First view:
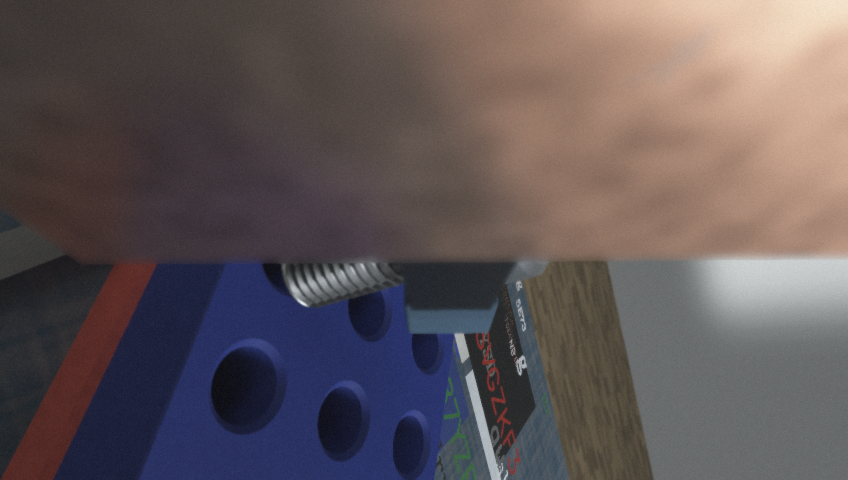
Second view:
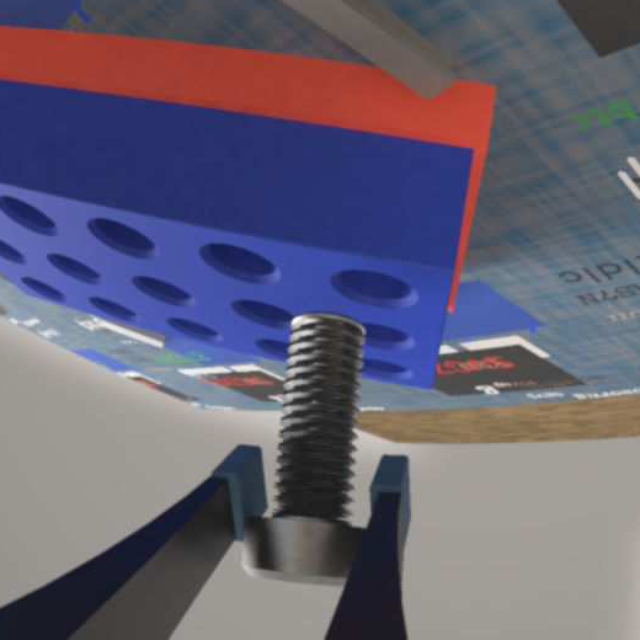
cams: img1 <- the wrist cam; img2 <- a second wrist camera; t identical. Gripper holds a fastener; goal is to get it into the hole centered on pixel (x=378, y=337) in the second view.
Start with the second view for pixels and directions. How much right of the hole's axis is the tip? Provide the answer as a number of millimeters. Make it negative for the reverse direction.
-15

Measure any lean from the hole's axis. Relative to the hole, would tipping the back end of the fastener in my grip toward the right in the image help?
No

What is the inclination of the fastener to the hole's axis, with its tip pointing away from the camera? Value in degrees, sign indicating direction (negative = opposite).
3

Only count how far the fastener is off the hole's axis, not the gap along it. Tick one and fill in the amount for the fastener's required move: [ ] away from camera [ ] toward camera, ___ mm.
Away from camera, 41 mm

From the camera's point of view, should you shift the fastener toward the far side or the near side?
The far side
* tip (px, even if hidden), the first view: [307, 273]
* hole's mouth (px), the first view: [371, 307]
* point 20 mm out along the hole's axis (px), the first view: [417, 303]
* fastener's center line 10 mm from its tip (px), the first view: [333, 264]
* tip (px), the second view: [329, 325]
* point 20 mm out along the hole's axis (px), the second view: [367, 394]
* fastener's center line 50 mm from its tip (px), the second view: [311, 518]
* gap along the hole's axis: 13 mm
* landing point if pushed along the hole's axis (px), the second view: [340, 278]
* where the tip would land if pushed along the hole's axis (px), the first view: [274, 278]

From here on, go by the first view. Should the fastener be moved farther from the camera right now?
Yes

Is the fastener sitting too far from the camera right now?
No

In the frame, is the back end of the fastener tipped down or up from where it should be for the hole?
up
